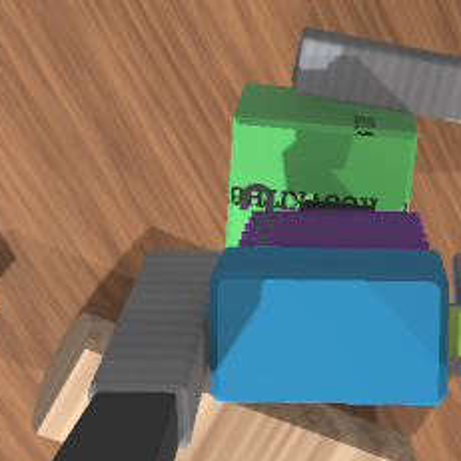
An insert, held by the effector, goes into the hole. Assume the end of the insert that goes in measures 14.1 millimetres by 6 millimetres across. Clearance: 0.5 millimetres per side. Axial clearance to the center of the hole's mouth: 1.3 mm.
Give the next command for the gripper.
Swing the insert's rear end 10 degrees away from the viewer, pivoting on its tip. Turn it 5 degrees clockwise, as seen from its rear end. Then guide it straight in.
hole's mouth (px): (333, 223)
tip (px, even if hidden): (335, 226)
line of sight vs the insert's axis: 15 degrees
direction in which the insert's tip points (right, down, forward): [0.02, -0.14, 0.99]
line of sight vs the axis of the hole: 25 degrees
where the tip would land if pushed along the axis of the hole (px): (335, 222)
